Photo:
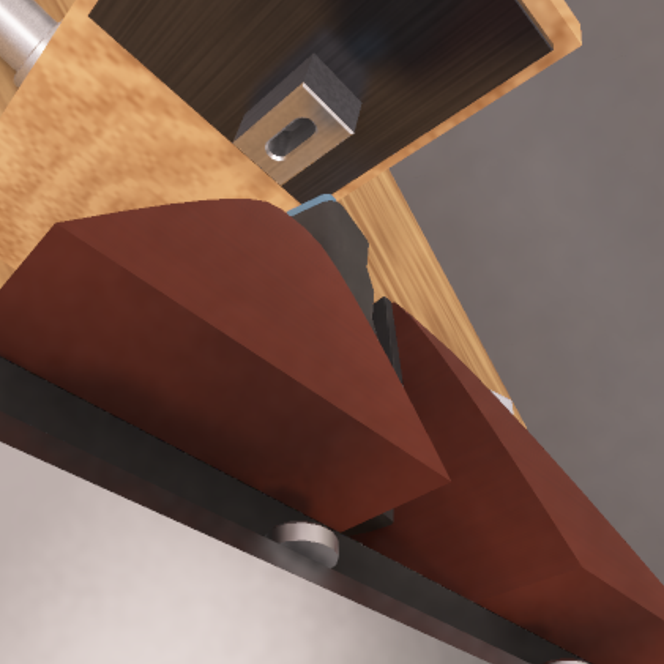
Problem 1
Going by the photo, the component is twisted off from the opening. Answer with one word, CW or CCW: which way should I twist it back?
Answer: CCW
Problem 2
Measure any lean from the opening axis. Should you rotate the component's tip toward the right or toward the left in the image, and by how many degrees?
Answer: Toward the right, 12°
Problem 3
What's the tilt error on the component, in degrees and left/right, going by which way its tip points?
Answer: 12° left
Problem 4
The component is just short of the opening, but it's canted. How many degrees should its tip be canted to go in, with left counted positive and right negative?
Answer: -12°
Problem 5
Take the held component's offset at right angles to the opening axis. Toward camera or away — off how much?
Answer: 1.7 mm away from the camera.
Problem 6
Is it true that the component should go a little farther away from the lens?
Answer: No
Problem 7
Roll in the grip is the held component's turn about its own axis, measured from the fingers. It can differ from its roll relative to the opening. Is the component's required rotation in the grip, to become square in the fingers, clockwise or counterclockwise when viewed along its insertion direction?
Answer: Counterclockwise
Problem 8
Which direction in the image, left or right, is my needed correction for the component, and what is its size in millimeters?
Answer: Left, 6.4 mm
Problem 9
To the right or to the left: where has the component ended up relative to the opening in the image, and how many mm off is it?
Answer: To the right, 6.4 mm
